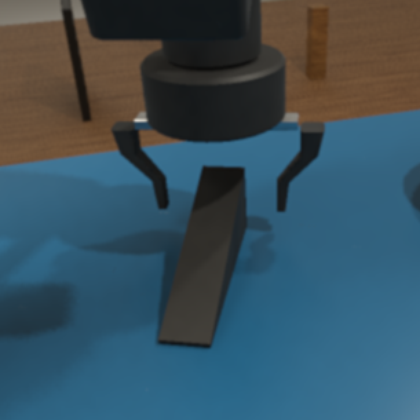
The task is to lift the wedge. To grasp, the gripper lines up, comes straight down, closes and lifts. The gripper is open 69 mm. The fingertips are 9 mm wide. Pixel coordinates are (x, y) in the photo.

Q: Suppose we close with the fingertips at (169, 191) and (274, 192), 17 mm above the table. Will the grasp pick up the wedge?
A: No
